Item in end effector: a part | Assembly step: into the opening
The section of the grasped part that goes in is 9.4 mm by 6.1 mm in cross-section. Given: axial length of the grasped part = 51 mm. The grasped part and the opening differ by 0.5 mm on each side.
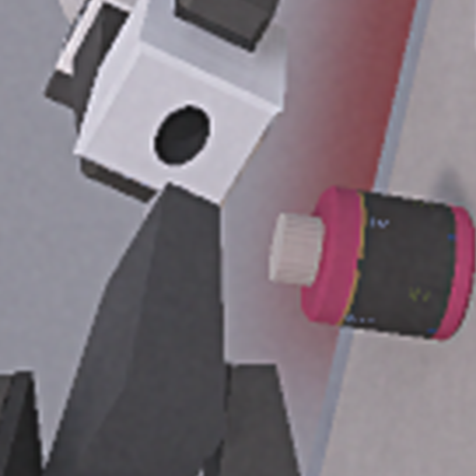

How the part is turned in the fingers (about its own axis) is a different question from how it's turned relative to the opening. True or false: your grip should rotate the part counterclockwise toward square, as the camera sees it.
True
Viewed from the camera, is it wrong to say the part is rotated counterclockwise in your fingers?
Yes
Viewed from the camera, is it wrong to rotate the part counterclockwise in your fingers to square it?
No
